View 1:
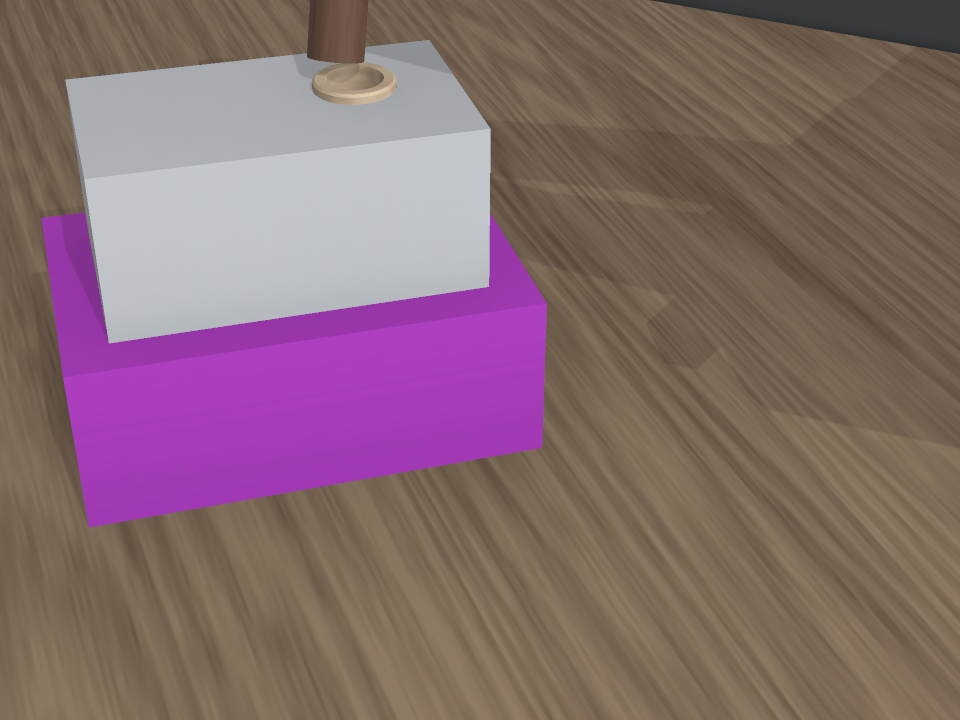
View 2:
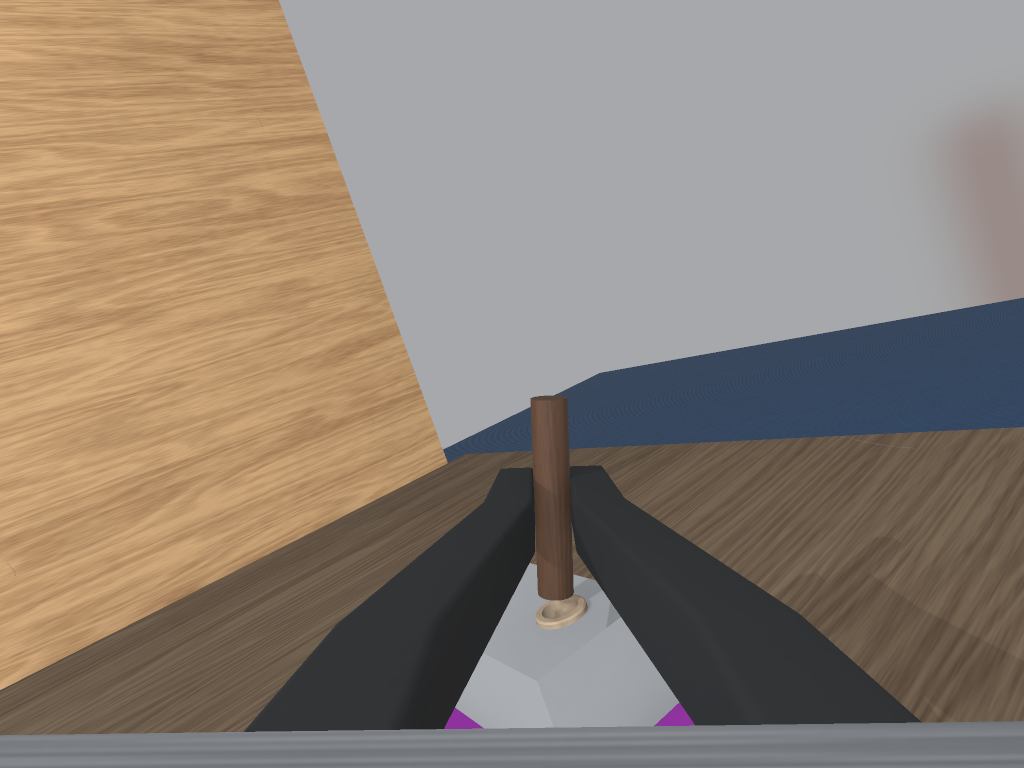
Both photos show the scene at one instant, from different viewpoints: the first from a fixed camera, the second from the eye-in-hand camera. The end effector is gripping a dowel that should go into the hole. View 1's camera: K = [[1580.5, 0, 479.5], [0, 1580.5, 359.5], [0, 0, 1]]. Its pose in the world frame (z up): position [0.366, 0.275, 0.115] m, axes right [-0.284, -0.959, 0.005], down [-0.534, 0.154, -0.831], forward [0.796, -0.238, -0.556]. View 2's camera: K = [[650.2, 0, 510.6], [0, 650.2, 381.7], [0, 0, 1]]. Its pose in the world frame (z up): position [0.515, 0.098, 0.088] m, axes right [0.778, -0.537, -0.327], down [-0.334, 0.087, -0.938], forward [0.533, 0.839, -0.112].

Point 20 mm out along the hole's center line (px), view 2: (533, 532)
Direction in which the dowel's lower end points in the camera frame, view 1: [-0.09, 0.95, 0.30]
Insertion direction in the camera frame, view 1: [0.00, 0.83, 0.56]
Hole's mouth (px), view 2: (559, 608)
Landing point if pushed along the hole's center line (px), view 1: (336, 75)
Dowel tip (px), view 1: (335, 59)
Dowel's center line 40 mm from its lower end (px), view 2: (550, 433)
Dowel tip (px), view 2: (555, 592)
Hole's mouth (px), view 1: (354, 77)
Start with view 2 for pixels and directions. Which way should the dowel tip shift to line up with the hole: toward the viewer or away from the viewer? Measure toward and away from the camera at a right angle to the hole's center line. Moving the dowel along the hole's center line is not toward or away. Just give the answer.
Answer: Toward
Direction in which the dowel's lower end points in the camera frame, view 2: [0.04, 0.99, 0.11]
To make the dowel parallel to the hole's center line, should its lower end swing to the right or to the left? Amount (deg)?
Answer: Right, 17 degrees
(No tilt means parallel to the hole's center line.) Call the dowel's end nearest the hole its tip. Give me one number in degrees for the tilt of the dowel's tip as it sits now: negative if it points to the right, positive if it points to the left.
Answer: +17°
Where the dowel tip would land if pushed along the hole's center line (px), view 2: (559, 602)
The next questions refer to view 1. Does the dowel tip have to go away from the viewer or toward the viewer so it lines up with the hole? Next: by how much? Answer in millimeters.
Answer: Toward, 1 mm
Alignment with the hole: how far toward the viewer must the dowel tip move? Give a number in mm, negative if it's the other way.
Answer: 1
